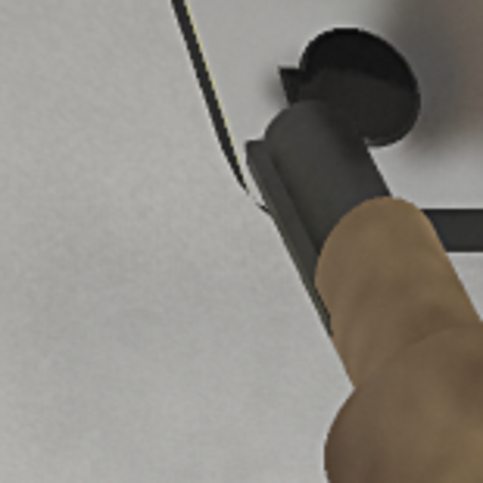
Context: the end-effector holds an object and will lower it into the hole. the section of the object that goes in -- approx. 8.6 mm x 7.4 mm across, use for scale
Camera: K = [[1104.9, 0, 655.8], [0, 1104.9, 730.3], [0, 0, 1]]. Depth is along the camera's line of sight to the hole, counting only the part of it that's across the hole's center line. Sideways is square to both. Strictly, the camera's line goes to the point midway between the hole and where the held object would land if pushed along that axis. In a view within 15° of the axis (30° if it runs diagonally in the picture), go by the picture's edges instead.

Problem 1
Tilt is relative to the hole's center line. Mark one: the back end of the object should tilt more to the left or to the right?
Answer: left
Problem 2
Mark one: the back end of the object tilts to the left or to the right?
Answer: right
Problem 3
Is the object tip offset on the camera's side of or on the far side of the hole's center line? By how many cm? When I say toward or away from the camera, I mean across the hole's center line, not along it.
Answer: far side, 0.43 cm
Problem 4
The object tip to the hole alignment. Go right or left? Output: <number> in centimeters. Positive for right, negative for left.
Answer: 0.25
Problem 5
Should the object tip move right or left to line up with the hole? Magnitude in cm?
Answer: right, 0.25 cm
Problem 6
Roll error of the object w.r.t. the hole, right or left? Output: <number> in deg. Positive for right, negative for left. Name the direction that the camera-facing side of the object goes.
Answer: 10
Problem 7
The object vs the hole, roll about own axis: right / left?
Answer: right
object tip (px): (308, 141)
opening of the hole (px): (359, 90)
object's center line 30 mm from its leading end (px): (470, 462)
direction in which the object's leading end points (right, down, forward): [-0.44, -0.86, 0.24]
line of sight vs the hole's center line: 32°
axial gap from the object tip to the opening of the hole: 0.19 cm
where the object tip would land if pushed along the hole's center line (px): (312, 126)
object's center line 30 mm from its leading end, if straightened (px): (231, 428)
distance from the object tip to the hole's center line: 0.50 cm
